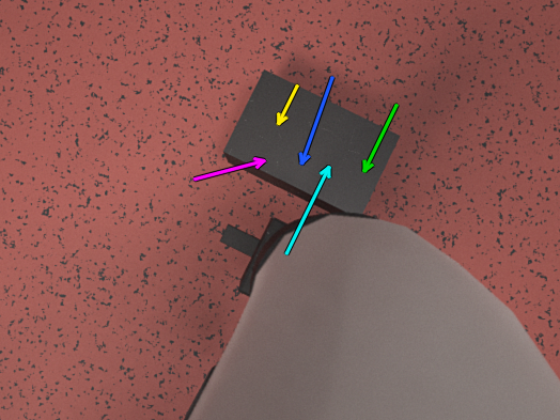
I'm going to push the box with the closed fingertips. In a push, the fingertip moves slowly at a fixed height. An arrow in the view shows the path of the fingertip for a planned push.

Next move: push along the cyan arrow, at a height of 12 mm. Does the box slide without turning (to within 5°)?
No
